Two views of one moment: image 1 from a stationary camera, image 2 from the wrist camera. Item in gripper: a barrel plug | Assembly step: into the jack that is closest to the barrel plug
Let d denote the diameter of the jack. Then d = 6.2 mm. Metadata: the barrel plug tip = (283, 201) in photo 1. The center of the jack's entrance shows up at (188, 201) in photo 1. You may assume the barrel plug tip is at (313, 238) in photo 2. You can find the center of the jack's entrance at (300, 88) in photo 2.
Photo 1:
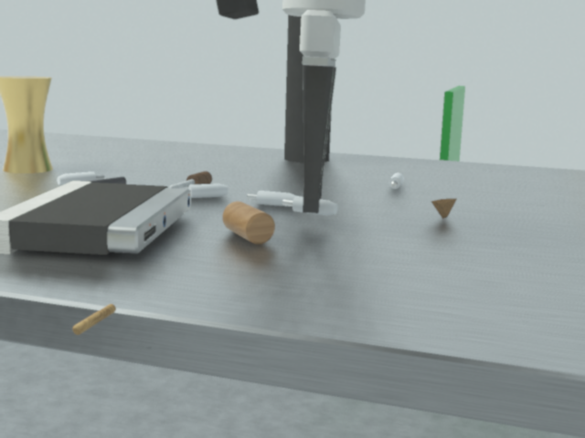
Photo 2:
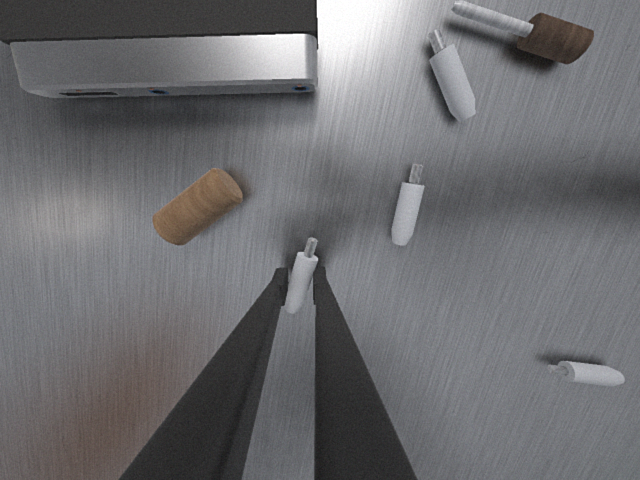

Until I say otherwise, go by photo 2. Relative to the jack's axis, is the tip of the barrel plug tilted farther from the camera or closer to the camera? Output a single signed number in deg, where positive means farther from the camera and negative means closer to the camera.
-2

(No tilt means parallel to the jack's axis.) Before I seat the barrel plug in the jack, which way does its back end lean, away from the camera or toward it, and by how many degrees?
Away from the camera, by 2 degrees.

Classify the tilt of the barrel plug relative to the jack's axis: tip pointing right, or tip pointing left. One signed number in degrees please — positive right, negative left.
18

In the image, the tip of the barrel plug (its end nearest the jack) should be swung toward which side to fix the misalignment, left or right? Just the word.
left

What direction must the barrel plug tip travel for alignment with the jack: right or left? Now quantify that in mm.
4 mm left

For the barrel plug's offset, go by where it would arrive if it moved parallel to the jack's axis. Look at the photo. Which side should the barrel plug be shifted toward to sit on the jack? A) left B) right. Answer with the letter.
A

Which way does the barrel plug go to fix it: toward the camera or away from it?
Away from the camera, 3 mm.
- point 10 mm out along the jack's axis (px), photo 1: (200, 202)
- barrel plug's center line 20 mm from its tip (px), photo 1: (305, 204)
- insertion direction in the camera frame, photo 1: [-0.99, -0.05, 0.10]
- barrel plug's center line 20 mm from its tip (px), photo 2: (303, 270)
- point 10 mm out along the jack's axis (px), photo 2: (301, 109)
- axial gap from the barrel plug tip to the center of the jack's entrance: 78 mm
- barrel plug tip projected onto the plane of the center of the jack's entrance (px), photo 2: (309, 86)
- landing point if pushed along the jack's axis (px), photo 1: (190, 197)
